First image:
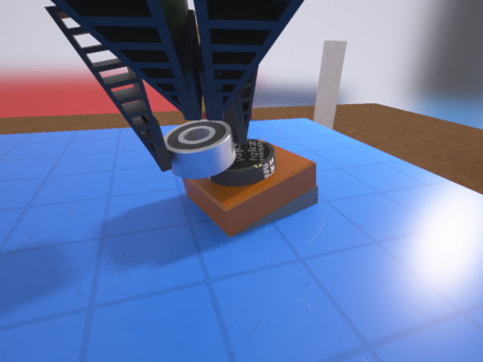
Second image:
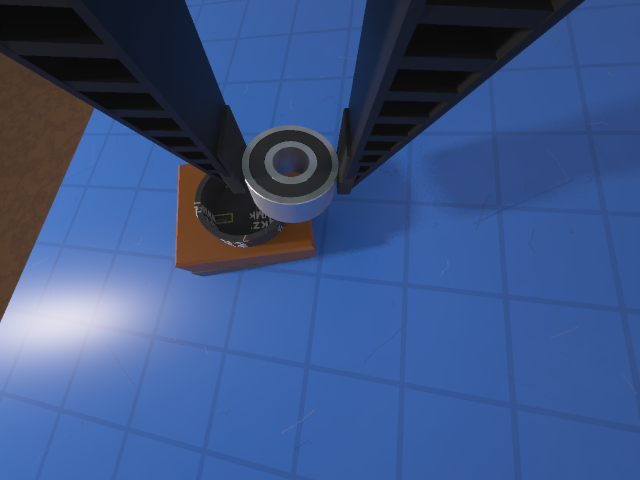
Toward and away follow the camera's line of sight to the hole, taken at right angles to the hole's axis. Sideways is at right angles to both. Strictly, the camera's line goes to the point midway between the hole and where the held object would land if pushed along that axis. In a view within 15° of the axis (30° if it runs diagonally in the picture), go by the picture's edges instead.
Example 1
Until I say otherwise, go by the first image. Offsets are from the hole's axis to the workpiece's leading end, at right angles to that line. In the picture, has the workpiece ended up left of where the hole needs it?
Yes
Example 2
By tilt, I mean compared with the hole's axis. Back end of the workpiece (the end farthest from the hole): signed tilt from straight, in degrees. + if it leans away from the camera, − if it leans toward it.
-4°
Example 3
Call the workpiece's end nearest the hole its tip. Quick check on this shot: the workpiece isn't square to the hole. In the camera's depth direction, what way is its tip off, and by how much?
Away from the camera, 4°
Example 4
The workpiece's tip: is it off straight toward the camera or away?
Away, by 4°.
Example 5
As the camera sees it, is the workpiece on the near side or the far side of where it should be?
the near side
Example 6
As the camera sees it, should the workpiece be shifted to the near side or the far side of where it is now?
the far side
